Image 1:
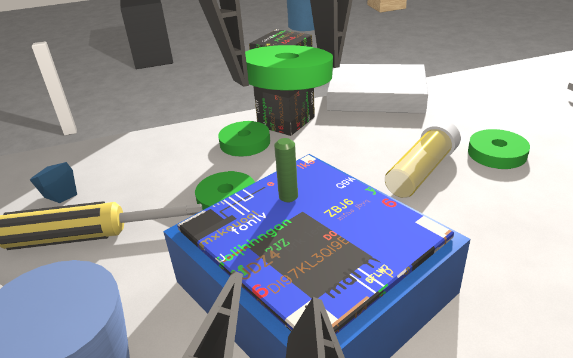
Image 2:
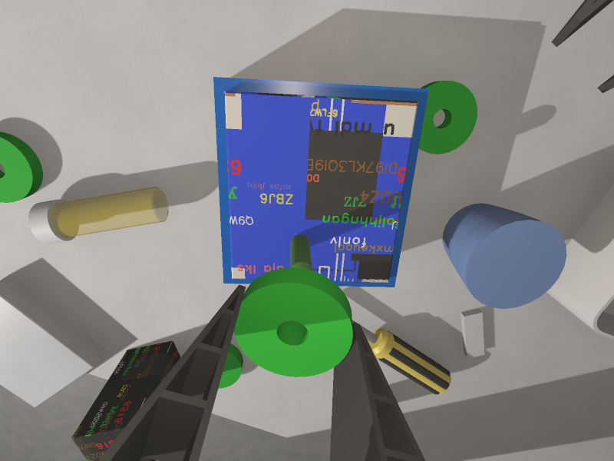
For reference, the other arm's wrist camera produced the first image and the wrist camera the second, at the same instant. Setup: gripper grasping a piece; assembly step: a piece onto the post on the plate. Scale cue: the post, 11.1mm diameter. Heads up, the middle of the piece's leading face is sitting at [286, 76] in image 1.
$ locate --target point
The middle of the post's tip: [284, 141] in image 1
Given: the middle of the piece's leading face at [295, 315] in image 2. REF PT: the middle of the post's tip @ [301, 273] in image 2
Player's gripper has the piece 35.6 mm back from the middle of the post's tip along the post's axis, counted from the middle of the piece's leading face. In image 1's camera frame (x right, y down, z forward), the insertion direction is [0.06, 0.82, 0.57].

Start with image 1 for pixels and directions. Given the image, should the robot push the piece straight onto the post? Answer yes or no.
No. Swing the piece's back end 4° to the left and 7° toward the viewer, pivoting on its leading end. Shift the piece 4 mm to the left and 1 mm toward the viewer. Then slide it straight on.
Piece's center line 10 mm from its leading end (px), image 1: [286, 56]
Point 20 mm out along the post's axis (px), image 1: [281, 106]
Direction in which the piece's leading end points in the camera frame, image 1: [0.00, 0.88, 0.47]
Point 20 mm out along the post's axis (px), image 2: [302, 296]
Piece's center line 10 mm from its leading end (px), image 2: [292, 333]
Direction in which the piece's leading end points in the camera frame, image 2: [0.09, -0.42, 0.90]
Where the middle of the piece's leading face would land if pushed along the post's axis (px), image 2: [295, 270]
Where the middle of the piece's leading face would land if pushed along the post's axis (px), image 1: [291, 139]
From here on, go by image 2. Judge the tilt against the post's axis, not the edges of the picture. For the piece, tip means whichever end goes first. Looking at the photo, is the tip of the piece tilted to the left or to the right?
To the right.
